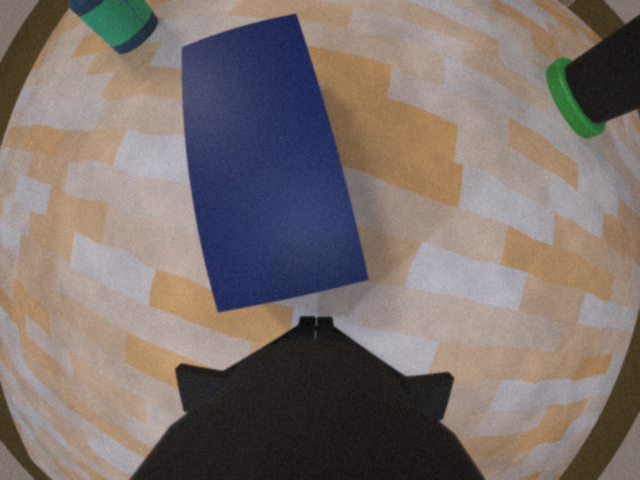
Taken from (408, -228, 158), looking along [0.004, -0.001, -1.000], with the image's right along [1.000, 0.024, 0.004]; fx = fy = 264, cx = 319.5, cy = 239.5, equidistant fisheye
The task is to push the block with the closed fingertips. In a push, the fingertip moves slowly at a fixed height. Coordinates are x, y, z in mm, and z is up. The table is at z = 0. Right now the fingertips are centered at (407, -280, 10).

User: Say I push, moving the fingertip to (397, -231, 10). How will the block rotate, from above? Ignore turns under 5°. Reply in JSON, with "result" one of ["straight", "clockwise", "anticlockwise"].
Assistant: {"result": "straight"}
